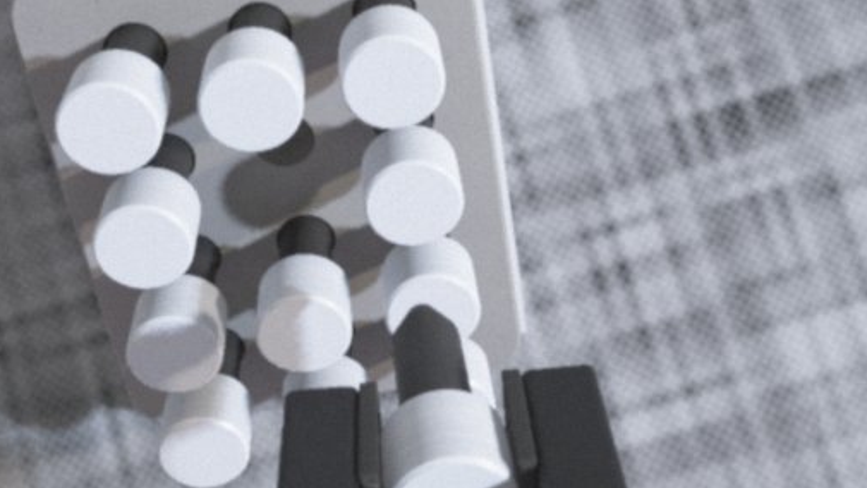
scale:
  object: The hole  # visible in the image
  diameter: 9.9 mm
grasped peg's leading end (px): (421, 315)
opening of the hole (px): (284, 139)
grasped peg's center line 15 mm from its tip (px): (434, 394)
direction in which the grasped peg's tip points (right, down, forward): [-0.09, -0.38, 0.92]
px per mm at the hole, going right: 6.3
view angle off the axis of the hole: 30°
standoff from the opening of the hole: 42 mm
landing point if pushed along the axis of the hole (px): (402, 150)
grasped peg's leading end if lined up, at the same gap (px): (272, 304)
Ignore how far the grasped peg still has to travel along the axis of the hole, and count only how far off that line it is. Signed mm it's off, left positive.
-19 mm
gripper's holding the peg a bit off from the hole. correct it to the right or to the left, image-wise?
to the left
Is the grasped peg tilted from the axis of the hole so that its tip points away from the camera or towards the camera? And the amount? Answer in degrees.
2° away
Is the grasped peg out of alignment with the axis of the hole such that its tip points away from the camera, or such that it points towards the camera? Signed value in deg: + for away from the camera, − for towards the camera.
2
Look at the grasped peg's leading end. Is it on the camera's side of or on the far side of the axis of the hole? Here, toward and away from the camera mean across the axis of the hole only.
far side
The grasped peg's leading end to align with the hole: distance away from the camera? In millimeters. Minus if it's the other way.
-3
